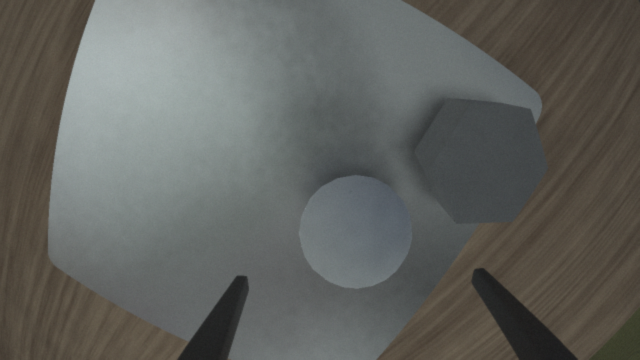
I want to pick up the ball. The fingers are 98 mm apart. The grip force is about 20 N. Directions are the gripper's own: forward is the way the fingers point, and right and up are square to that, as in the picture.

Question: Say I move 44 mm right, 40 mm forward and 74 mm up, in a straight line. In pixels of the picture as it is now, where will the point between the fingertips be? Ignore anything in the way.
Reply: [449, 97]

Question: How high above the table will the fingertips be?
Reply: 49 mm

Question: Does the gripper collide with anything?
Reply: No

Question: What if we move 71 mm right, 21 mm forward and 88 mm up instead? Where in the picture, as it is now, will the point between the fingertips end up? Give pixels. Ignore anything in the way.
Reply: [516, 72]

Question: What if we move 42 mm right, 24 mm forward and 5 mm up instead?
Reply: [443, 241]
